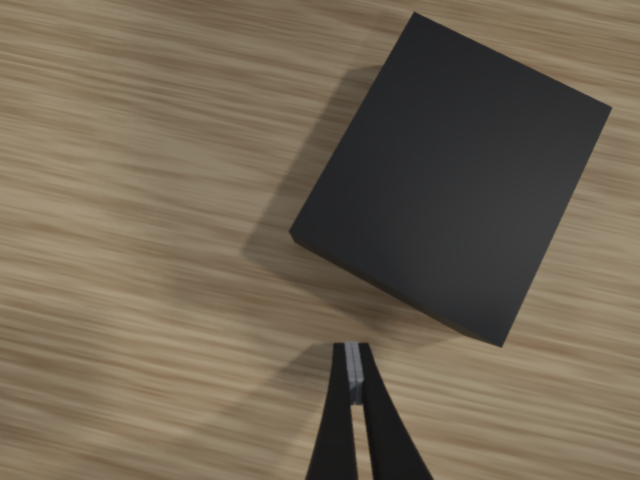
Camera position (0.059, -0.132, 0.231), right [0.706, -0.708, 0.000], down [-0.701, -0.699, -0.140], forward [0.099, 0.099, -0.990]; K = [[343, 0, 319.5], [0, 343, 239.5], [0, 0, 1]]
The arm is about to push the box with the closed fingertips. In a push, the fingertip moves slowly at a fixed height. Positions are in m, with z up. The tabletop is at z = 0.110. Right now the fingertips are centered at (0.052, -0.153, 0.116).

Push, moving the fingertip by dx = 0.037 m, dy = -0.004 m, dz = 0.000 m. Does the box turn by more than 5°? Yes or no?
Yes

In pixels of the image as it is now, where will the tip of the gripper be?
(436, 281)

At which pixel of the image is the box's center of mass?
(440, 180)

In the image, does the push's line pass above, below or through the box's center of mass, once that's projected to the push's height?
Below it

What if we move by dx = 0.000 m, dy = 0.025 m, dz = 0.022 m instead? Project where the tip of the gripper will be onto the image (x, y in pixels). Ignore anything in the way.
(291, 300)

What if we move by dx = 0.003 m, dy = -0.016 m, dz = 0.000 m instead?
(393, 382)
